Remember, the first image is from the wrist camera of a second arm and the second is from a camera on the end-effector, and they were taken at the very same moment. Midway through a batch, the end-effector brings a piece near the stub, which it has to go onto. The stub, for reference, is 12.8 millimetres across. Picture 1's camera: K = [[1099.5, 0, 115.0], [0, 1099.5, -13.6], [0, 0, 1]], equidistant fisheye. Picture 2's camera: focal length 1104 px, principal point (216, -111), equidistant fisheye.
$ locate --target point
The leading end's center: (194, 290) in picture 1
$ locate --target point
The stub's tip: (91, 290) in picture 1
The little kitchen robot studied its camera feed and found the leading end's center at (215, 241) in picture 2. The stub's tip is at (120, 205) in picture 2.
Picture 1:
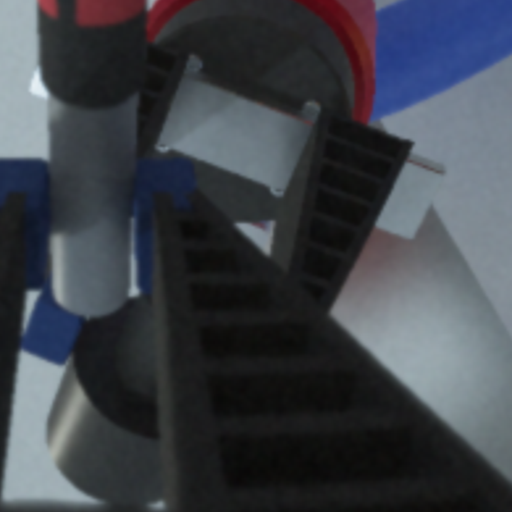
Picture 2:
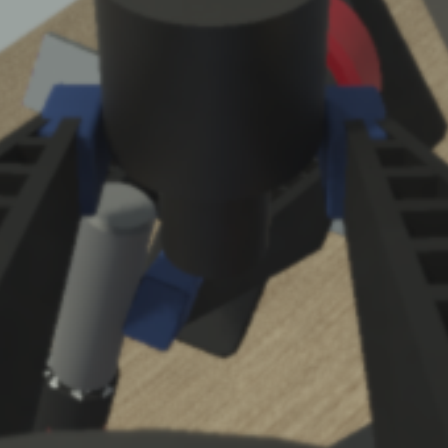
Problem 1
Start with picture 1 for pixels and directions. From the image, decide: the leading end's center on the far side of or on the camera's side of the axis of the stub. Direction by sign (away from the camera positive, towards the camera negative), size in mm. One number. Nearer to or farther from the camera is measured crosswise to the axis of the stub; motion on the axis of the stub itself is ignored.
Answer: 3.3
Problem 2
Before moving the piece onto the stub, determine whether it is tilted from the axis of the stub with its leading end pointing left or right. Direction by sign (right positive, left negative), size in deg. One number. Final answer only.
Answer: 12
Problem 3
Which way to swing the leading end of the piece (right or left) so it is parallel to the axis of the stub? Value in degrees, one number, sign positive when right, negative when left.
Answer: -12
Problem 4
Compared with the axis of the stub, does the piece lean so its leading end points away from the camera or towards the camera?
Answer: towards
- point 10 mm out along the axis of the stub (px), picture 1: (91, 328)
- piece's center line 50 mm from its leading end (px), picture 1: (126, 430)
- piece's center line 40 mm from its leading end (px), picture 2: (212, 40)
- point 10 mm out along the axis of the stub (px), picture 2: (130, 161)
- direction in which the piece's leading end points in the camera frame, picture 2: [0.01, 0.89, 0.45]
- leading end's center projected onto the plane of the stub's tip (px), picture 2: (211, 252)
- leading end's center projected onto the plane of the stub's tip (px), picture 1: (195, 280)
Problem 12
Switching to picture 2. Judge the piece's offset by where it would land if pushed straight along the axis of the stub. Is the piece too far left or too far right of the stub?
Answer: right
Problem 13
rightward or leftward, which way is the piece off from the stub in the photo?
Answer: rightward
